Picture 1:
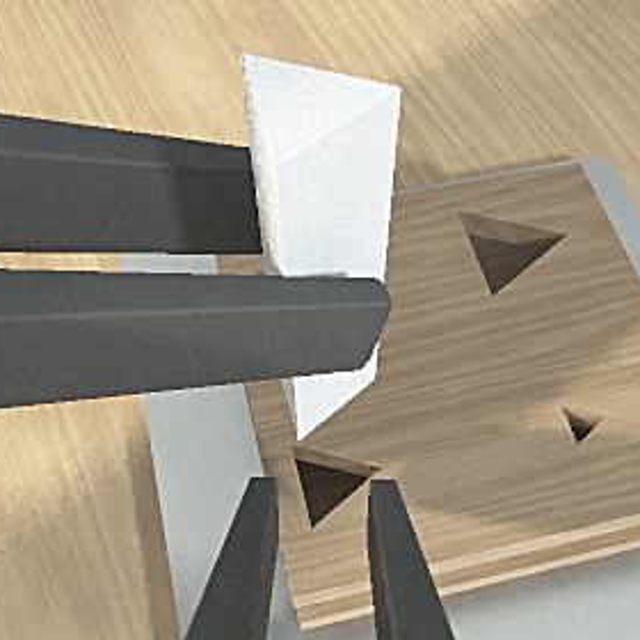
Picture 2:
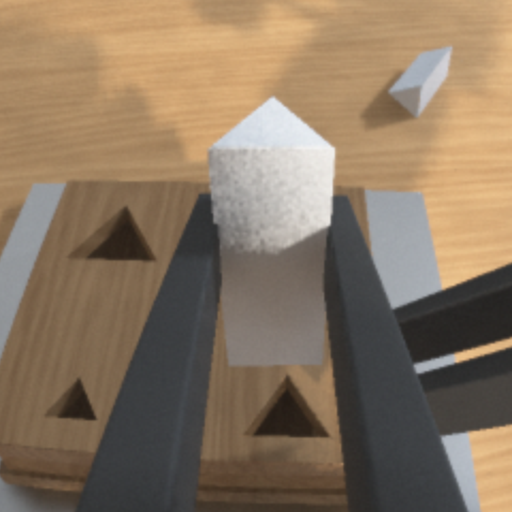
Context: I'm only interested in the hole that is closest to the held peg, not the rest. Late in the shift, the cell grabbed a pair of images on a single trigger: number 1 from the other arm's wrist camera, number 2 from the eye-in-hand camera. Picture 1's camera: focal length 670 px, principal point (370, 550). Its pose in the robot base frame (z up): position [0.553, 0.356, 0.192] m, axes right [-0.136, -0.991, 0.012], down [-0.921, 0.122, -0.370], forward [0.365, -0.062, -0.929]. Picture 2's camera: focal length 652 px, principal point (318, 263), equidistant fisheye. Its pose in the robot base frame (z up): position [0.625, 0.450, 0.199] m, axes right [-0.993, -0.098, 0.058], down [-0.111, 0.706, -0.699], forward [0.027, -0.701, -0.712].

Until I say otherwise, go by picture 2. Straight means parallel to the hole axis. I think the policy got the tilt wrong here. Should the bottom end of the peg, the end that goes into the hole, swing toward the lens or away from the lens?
away
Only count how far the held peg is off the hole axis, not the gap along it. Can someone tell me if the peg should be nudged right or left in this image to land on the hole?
It should be nudged right.
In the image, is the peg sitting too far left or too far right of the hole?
Left
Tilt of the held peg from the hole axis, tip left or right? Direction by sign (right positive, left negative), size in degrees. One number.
1
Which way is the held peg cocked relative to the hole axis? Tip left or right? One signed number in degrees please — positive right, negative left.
1
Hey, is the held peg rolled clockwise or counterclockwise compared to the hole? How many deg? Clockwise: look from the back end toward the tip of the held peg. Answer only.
1° counterclockwise
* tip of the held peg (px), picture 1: (316, 392)
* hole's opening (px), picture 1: (328, 478)
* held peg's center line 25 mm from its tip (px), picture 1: (313, 305)
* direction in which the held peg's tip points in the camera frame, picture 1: [-0.05, 0.40, 0.91]
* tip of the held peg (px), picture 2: (275, 345)
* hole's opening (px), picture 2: (286, 414)
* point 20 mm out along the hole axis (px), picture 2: (288, 375)
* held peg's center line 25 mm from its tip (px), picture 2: (273, 272)
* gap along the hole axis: 33 mm
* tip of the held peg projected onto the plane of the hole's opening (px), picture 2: (274, 414)
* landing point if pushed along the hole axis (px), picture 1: (324, 467)
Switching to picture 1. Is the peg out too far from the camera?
Yes
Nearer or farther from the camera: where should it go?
nearer
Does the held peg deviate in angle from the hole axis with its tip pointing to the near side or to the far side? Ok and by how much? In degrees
2° to the near side
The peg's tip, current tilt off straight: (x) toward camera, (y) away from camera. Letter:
x
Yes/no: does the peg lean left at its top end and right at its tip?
no
